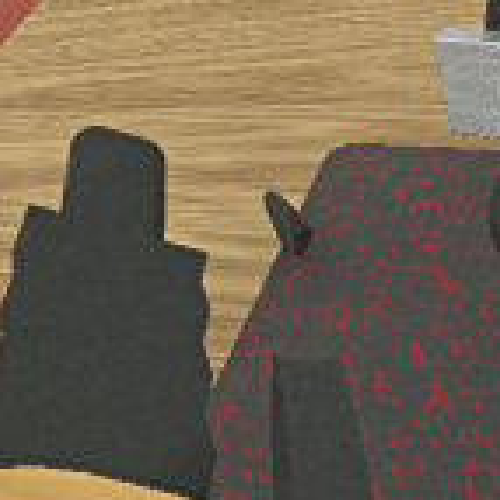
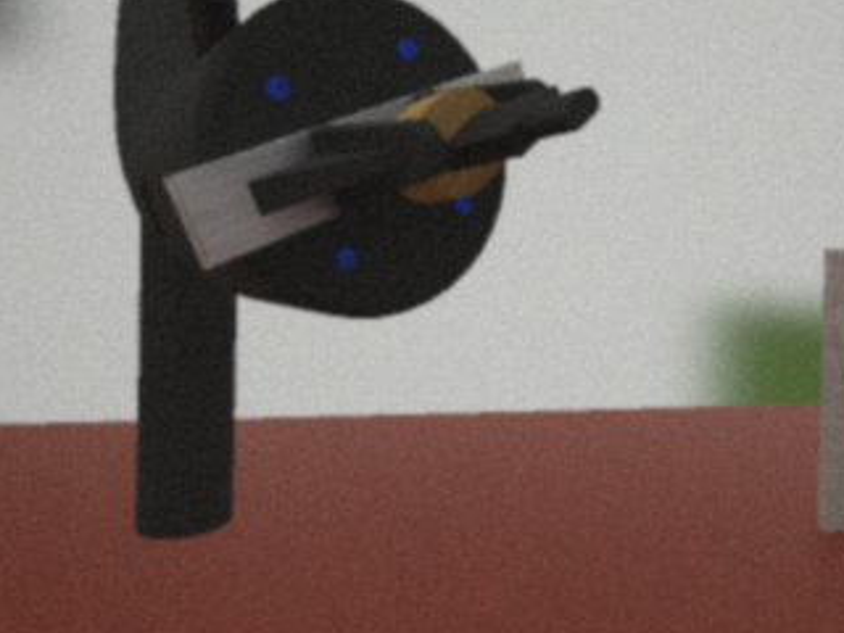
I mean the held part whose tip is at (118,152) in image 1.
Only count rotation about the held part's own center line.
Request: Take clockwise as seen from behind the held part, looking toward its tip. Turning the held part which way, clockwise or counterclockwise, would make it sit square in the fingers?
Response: Counterclockwise
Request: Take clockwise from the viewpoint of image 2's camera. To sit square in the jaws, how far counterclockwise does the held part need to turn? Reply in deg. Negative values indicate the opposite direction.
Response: -19
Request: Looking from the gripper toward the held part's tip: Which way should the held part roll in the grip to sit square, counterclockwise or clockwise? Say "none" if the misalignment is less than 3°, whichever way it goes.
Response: Counterclockwise
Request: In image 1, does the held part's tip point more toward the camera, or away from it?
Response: Away
